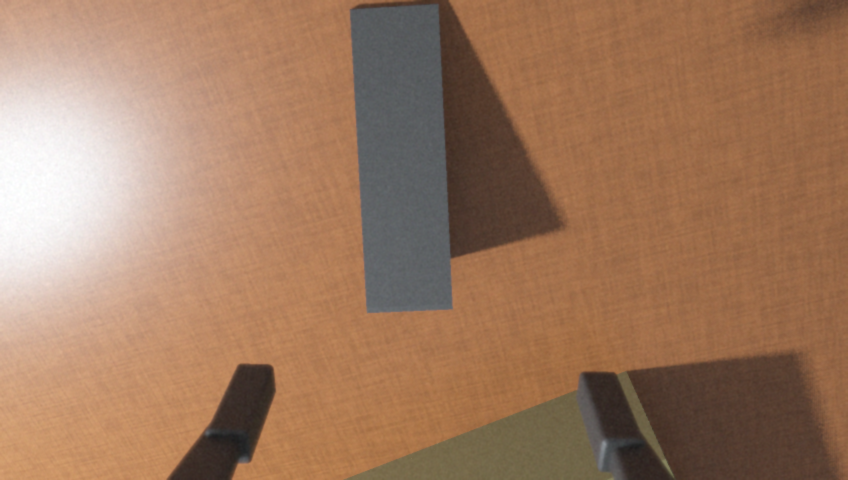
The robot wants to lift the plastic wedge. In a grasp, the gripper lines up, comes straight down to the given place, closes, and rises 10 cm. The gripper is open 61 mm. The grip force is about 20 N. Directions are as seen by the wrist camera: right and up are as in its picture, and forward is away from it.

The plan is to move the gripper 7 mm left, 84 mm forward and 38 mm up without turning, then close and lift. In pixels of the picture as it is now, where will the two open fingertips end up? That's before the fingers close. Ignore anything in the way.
(312, 208) and (496, 212)

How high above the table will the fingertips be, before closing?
22 mm

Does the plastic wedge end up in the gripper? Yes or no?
Yes

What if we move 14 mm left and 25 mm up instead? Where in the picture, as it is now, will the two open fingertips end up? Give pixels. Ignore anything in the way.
(208, 254) and (510, 261)
